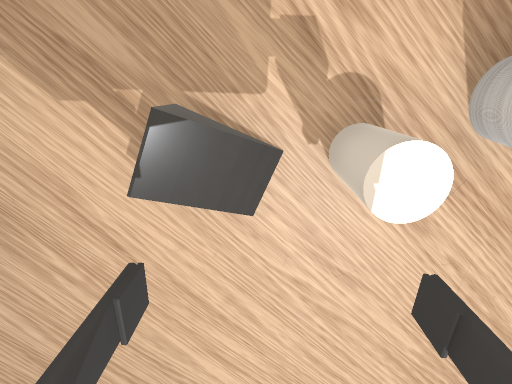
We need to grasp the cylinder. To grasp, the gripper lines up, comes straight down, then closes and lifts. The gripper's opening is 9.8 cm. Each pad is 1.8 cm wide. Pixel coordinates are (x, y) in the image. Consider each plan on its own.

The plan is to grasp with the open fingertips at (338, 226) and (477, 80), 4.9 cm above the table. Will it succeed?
Yes

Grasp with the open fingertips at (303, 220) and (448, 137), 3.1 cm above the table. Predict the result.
It's held firmly, and lifts cleanly.

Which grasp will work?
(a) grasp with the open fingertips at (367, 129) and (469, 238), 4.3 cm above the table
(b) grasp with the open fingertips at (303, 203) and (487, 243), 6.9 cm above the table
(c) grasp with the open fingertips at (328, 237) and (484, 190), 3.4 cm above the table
(a)

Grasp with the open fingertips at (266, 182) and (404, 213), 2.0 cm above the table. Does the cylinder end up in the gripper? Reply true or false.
false

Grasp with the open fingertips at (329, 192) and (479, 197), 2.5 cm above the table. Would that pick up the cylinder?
No

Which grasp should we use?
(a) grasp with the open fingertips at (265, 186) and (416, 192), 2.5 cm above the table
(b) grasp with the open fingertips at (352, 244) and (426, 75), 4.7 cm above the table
(b)
